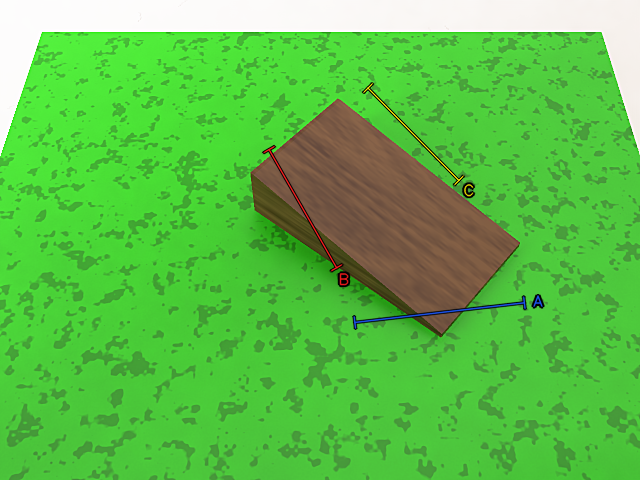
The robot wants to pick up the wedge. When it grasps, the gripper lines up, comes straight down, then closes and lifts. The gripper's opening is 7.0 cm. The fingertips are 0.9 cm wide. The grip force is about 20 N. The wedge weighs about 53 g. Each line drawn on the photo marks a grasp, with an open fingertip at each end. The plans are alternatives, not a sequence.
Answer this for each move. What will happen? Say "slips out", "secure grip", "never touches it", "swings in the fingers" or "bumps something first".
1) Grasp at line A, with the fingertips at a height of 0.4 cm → slips out
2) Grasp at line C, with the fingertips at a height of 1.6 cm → never touches it
